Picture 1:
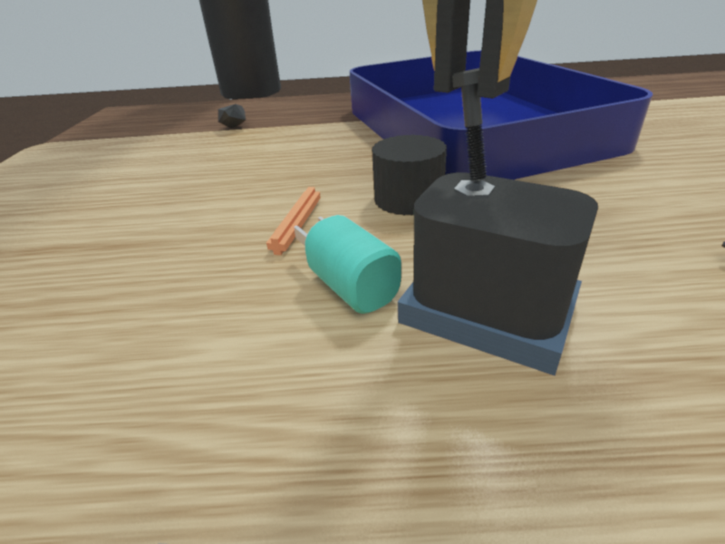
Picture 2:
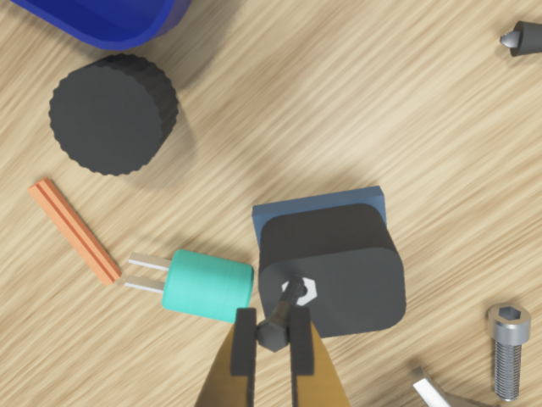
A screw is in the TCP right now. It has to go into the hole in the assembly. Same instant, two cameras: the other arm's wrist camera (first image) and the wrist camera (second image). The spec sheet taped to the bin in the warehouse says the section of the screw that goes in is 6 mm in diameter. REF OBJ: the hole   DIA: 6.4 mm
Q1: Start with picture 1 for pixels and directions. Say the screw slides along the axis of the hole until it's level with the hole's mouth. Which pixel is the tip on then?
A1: (478, 182)
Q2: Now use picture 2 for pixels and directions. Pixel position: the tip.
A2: (297, 282)
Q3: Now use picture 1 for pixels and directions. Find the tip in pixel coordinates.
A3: (478, 179)
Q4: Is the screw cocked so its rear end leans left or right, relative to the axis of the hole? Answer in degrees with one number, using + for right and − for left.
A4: -11
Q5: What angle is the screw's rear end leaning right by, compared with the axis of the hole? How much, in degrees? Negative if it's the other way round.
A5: -11
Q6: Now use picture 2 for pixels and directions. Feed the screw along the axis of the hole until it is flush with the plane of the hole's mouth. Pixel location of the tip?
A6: (297, 280)
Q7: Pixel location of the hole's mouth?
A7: (299, 290)
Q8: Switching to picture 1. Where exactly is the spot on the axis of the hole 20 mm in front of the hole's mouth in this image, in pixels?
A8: (480, 128)
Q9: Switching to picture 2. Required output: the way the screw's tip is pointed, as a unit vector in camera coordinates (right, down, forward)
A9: [0.27, -0.31, 0.91]
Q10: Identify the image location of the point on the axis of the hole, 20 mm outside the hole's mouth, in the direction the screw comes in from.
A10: (302, 327)
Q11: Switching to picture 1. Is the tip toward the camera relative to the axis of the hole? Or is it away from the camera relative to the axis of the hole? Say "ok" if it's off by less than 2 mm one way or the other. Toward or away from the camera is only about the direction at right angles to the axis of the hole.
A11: away
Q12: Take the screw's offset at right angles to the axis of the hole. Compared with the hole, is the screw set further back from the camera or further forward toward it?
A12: Further back
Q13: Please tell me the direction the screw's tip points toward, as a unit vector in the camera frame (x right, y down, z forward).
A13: [0.18, 0.92, 0.35]
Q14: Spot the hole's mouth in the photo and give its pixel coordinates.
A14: (474, 187)
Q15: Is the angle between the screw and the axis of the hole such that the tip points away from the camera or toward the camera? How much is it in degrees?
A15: toward, 13°
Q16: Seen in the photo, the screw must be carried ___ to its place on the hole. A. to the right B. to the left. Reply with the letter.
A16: B
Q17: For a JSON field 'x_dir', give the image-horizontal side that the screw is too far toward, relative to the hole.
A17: right
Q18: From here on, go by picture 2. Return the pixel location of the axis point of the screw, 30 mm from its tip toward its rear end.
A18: (275, 328)
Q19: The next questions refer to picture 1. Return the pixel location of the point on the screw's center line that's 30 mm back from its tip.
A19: (470, 87)
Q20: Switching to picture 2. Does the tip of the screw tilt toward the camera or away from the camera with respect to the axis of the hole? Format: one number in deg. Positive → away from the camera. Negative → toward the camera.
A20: 8
